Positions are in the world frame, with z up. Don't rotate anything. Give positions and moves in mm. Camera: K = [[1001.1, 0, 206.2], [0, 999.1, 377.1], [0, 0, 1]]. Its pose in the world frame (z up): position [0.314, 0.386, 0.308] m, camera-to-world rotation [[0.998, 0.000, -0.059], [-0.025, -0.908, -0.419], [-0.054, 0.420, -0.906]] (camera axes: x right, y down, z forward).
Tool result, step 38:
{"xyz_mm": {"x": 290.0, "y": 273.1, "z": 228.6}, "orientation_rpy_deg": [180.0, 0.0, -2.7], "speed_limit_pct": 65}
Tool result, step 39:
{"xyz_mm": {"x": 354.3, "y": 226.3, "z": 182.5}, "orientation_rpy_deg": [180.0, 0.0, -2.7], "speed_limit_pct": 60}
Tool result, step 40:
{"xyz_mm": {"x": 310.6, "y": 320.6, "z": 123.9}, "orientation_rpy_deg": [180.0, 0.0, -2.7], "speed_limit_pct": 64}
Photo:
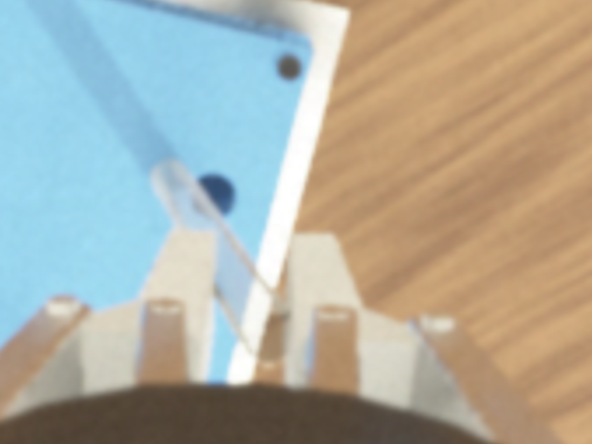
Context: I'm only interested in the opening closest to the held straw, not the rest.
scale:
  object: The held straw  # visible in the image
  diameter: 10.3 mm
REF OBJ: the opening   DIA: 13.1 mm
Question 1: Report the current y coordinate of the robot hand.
320.6
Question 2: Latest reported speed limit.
64%
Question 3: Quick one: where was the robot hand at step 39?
{"x": 354.3, "y": 226.3, "z": 182.5}
